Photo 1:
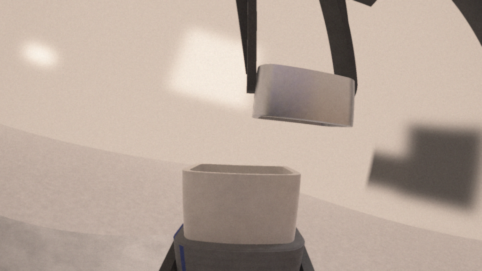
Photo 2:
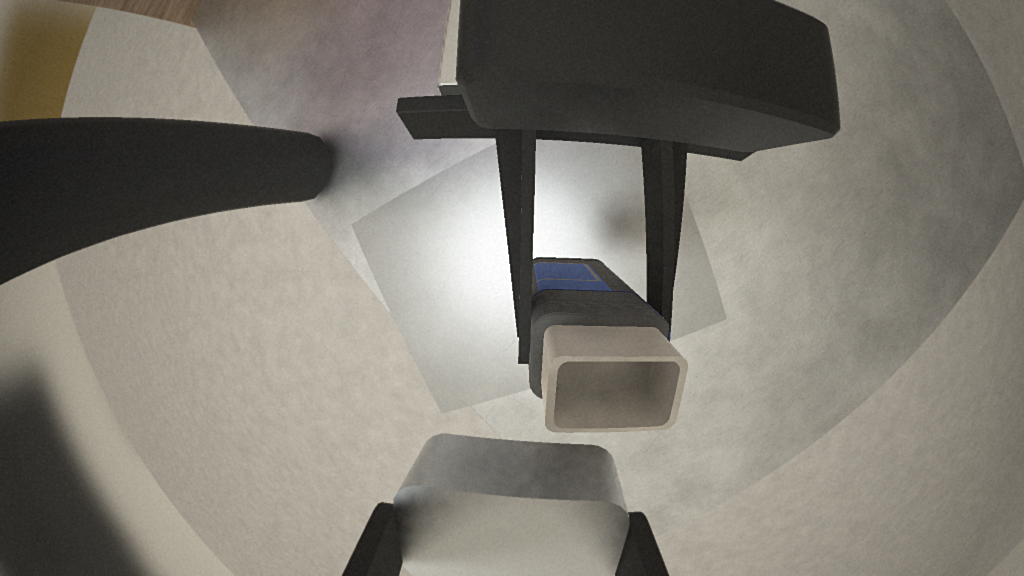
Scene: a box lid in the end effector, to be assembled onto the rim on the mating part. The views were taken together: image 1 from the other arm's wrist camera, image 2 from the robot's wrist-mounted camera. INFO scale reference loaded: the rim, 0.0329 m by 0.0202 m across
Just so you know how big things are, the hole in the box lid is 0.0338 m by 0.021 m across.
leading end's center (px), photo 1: [300, 122]
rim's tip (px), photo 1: [241, 168]
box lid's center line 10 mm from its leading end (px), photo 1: [302, 97]
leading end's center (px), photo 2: [515, 491]
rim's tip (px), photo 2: [617, 396]
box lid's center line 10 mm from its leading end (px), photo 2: [511, 523]
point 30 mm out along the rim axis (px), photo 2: [654, 482]
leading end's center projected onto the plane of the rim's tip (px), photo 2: [516, 443]
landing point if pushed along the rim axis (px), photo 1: [299, 164]
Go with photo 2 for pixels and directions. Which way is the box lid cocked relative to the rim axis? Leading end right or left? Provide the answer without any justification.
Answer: right
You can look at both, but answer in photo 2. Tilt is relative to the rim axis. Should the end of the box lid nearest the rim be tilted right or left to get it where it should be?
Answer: left
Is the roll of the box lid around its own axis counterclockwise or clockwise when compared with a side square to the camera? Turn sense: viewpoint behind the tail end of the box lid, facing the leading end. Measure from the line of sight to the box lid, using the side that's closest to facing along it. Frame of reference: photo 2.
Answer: counterclockwise
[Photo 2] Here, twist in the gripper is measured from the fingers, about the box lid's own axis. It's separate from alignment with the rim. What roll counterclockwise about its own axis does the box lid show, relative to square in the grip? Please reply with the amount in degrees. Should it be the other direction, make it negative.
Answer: -1
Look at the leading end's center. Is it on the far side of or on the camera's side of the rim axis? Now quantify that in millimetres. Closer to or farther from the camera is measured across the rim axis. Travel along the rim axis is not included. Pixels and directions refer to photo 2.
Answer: 8.0 mm to the far side
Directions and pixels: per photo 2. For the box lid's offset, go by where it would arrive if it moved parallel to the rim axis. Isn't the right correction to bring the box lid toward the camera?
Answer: Yes
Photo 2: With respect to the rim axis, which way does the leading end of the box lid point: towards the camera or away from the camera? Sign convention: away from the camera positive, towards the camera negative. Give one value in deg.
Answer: 6
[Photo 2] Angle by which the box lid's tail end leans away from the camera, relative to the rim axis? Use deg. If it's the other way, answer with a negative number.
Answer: -6
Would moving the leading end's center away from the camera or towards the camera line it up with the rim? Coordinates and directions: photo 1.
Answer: towards
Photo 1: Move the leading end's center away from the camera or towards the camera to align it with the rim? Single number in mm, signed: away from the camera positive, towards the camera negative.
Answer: -17.6
